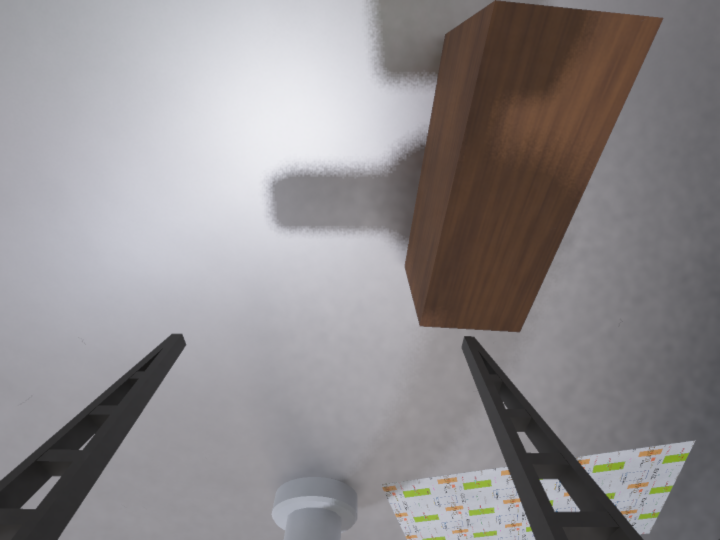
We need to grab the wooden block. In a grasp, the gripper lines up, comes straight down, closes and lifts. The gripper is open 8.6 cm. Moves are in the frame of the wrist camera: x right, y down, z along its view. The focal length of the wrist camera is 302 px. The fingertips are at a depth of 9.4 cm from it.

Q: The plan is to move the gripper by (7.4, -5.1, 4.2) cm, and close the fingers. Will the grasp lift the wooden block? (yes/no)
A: yes

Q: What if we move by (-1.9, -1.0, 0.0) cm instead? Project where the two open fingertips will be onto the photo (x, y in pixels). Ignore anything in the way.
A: (122, 307) and (402, 310)

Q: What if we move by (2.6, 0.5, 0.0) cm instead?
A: (269, 356) and (546, 359)
